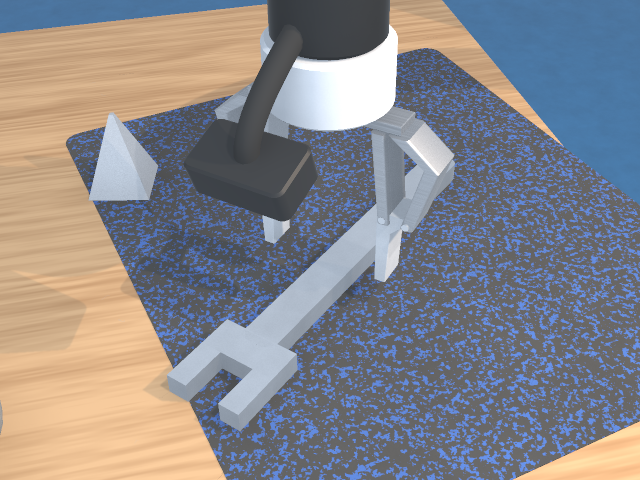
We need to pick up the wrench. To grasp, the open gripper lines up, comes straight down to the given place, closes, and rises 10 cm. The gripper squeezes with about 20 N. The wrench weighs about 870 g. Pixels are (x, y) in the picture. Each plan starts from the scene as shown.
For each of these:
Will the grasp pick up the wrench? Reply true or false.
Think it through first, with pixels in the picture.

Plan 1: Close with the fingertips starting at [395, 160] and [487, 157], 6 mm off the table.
Way in: clear.
The fingers overlap it by 8 mm from their tips.
They only catch its edge, so the first finger pushes it aside.
Answer: false

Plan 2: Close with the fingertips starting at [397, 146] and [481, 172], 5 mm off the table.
Way in: clear.
The fingers overlap it by 9 mm from their tips.
They only catch its edge, so the first finger pushes it aside.
Answer: false
